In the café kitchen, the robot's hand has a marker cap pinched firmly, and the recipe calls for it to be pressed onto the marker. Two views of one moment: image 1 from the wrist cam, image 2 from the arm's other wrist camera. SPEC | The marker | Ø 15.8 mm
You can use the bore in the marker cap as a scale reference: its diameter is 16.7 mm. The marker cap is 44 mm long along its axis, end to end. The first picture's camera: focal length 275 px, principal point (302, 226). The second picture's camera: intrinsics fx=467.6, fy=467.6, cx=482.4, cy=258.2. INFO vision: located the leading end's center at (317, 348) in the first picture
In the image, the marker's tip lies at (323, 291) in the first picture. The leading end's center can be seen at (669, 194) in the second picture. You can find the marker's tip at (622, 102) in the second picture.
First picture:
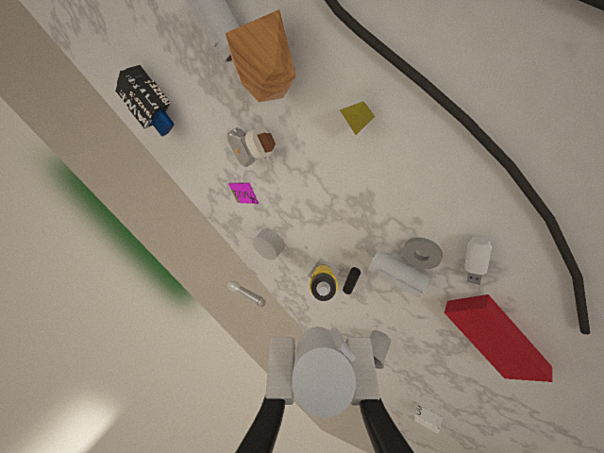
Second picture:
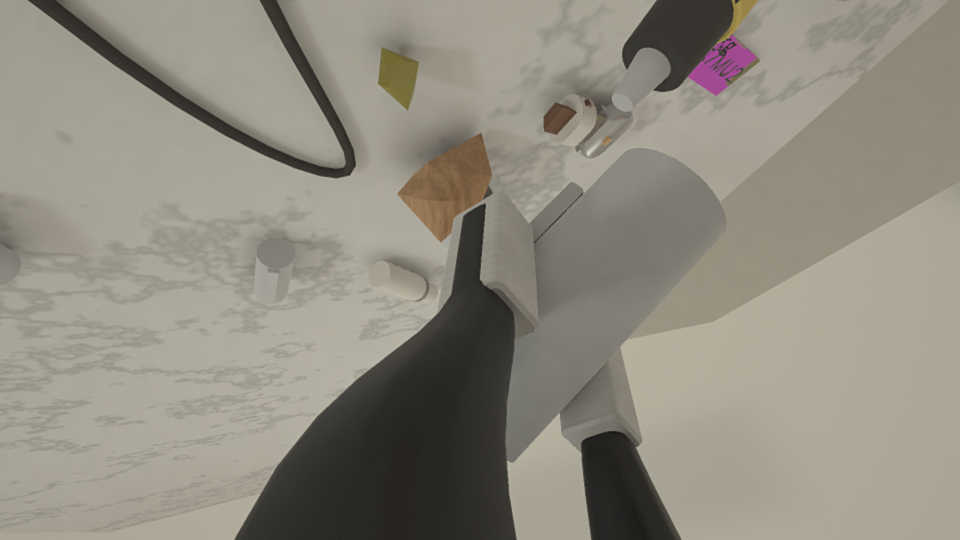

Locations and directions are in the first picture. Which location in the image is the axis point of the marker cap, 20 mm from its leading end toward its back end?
(319, 360)
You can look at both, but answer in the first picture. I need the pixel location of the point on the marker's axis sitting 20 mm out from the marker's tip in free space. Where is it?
(323, 296)
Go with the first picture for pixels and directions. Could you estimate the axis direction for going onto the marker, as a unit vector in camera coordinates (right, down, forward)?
[0.08, 0.10, 0.99]
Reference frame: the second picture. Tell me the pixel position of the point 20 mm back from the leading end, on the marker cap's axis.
(581, 288)
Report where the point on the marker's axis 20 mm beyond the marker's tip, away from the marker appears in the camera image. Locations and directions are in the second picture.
(563, 176)
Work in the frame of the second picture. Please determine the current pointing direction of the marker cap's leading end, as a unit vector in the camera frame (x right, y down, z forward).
[0.70, -0.70, 0.11]
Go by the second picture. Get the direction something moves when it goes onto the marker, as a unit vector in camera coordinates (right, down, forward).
[0.61, -0.77, 0.18]
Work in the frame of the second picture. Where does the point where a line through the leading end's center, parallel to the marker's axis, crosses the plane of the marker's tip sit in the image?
(737, 102)
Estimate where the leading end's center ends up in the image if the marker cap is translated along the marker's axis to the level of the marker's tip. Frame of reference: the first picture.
(318, 335)
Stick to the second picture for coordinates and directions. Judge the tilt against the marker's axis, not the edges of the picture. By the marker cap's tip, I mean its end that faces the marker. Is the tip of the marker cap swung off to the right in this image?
Yes.
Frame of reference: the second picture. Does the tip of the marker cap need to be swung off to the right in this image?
No.
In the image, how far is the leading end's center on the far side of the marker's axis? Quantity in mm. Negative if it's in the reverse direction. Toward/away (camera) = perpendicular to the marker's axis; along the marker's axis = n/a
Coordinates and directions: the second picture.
-17
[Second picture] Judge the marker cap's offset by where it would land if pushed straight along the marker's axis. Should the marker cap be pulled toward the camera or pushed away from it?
pushed
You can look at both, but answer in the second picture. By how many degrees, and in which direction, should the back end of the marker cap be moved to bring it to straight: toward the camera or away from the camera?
3°, toward the camera
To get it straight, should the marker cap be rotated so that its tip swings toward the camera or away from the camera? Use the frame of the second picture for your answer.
Away from the camera
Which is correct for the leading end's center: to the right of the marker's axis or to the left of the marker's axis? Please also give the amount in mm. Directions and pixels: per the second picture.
right, 16 mm
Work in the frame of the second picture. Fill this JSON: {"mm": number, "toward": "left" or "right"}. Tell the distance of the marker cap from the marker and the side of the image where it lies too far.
{"mm": 16, "toward": "right"}
